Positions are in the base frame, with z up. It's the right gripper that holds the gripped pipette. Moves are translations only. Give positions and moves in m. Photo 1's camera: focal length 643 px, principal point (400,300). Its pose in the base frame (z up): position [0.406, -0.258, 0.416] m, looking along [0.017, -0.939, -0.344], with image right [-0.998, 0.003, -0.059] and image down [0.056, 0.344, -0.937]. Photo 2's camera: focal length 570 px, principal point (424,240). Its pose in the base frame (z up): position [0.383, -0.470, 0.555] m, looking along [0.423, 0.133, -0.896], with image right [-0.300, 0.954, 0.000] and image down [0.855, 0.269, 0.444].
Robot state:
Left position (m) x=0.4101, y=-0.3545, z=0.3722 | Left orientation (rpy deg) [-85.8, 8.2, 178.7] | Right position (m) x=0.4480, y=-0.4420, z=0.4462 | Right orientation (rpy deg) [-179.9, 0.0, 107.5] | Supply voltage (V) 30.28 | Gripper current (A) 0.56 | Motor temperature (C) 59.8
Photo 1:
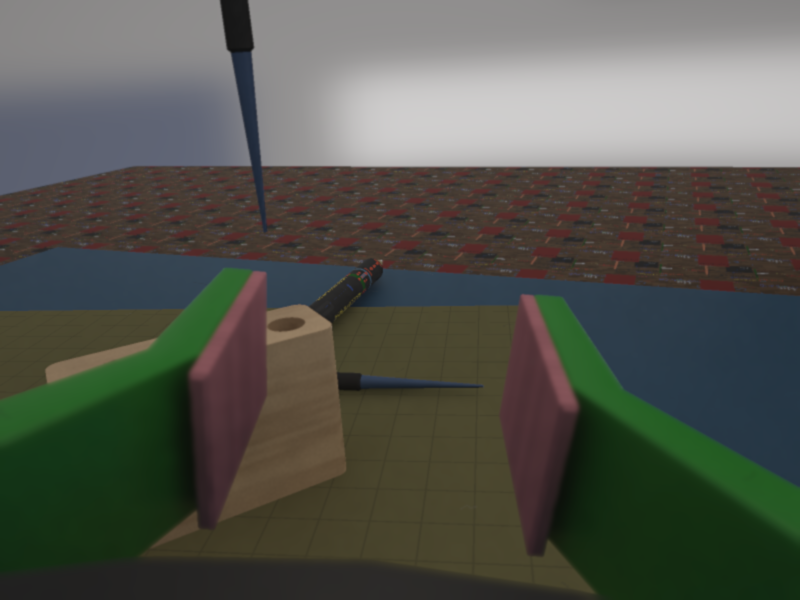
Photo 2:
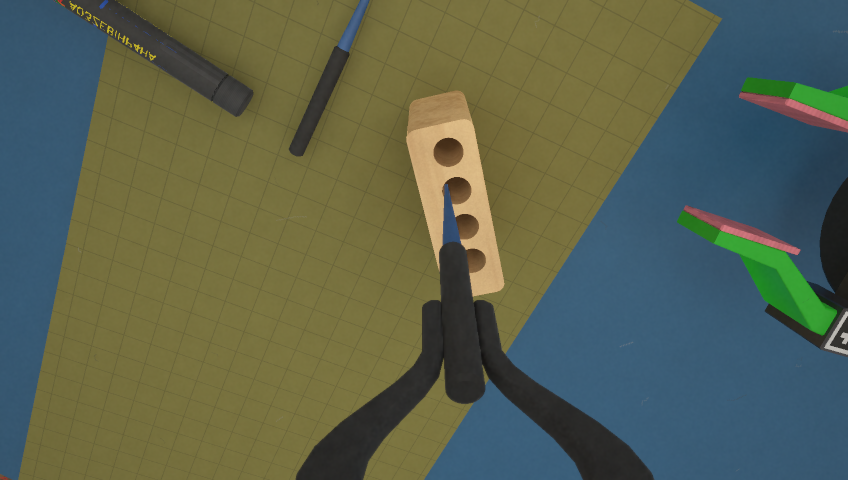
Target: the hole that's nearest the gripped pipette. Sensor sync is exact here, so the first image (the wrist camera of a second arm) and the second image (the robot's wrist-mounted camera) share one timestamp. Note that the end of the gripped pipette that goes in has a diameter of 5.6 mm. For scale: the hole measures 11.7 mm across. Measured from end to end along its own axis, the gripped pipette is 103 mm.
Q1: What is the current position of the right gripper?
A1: x=0.4480, y=-0.4420, z=0.4462

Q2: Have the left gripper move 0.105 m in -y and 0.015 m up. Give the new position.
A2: x=0.4101, y=-0.4595, z=0.3872

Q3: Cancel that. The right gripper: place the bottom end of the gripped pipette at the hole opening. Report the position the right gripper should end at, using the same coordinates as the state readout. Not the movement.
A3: x=0.4452, y=-0.4410, z=0.4170
